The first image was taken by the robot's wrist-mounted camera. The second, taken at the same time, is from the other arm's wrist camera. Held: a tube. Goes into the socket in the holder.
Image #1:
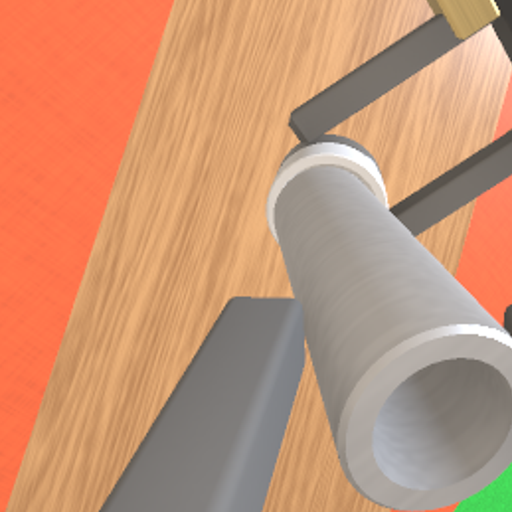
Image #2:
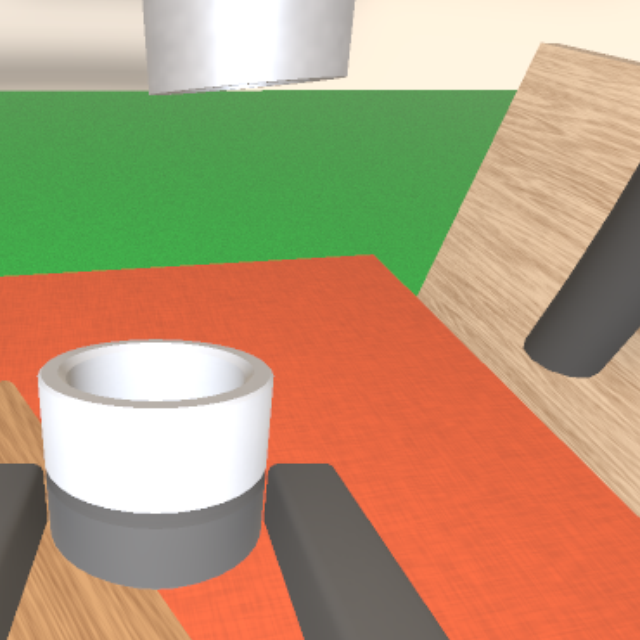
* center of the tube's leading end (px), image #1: x=324, y=215
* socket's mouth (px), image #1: x=328, y=213
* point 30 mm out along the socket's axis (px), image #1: x=323, y=266
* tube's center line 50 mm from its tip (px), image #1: x=407, y=358
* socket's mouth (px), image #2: x=155, y=366
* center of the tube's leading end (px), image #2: x=244, y=86
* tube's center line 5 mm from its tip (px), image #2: x=245, y=22
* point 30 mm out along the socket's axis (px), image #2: x=155, y=102
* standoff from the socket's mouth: 30 mm
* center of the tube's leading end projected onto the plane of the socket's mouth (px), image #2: x=229, y=381
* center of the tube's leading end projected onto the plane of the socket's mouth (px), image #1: x=328, y=171

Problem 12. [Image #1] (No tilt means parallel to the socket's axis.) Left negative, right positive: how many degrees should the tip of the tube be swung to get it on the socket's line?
11°

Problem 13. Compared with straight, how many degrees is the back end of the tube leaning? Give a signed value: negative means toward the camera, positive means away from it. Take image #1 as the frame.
-4°

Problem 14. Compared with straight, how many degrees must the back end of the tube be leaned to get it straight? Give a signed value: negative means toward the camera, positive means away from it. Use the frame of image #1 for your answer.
+4°

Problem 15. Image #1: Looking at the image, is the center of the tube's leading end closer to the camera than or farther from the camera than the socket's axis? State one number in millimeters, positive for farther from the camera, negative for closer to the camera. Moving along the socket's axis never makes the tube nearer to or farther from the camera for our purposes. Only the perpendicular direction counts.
-11

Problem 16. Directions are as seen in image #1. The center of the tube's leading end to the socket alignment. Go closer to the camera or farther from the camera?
farther

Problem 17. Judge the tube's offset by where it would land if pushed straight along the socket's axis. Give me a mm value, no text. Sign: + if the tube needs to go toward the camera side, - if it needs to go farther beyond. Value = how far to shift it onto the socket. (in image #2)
-5
